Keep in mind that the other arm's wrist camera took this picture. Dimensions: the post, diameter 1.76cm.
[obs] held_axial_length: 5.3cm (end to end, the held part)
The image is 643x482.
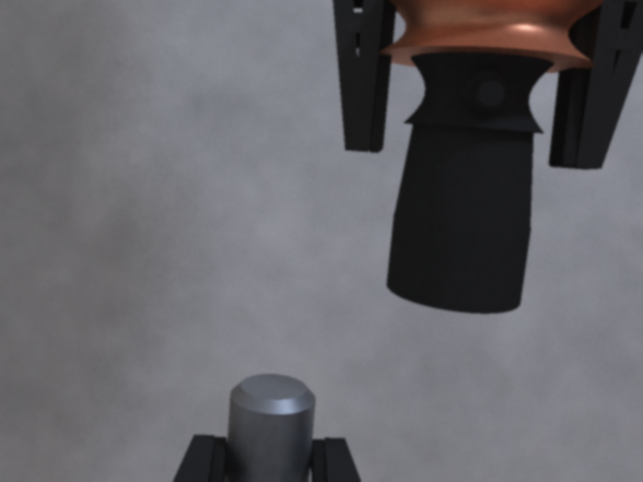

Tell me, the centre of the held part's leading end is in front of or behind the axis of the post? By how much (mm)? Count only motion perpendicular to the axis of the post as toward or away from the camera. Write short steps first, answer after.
Leading end at (451, 293), post at (273, 386)
Gap along the axis ≈ 23.5 mm
Pushed straight on, it lands at (439, 413)
Its miss has a component of 6.8 px toward the viewer
Scale that way ≈ 2.01 px/mm
Offset = 6.8 / 2.01 = 3.4 mm
=> 3.4 mm in front
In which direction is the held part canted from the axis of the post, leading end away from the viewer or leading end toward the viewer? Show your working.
If it were straight, the held part would be seen about 78° from end-on
It's seen about 76° from end-on
Its rear end leans 78 - 76 = 2° toward the viewer, so its leading end points away from the viewer
=> away
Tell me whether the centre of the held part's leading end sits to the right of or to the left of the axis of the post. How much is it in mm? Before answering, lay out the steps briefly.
Leading end at (451, 293), post at (273, 386)
Gap along the axis ≈ 23.5 mm
Pushed straight on, it lands at (439, 413)
Its miss has a component of 167.1 px to the right
Scale that way ≈ 5.08 px/mm
Offset = 167.1 / 5.08 = 32.9 mm
=> 32.9 mm right
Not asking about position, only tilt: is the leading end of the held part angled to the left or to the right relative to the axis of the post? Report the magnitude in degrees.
1° left
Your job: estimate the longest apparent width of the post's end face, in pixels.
66
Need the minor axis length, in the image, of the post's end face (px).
26
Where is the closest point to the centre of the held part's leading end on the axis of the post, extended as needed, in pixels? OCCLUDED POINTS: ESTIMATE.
(281, 273)
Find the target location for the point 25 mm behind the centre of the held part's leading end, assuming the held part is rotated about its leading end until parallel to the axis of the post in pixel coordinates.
(465, 160)
